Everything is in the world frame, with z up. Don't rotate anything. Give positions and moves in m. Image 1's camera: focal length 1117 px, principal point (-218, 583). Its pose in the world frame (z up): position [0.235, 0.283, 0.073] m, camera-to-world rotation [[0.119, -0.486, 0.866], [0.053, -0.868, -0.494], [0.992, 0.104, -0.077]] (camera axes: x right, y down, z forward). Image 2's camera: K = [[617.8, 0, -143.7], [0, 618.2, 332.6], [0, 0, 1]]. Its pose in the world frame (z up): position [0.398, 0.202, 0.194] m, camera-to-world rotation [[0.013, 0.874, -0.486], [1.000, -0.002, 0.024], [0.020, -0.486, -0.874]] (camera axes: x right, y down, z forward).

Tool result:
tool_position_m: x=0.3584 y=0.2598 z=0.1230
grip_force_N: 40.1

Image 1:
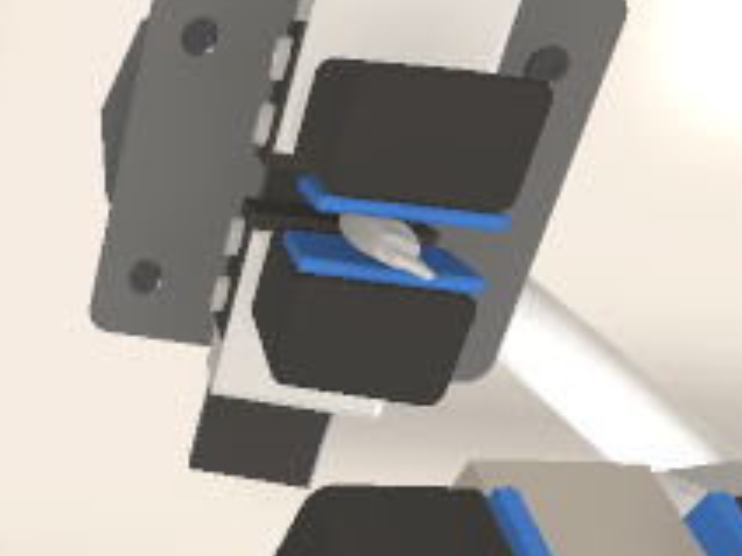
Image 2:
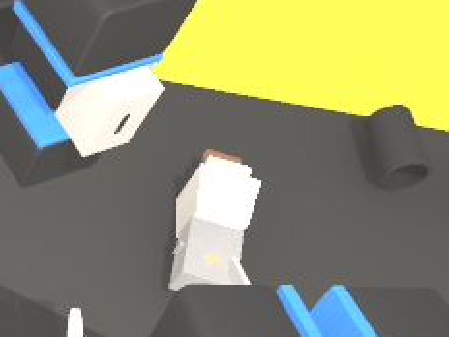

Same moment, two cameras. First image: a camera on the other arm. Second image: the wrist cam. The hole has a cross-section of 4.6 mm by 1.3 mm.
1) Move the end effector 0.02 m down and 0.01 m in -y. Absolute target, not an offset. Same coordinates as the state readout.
x=0.3584 y=0.2498 z=0.1030
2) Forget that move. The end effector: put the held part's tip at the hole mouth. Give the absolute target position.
x=0.3308 y=0.2487 z=0.1247
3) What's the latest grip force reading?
40.1 N
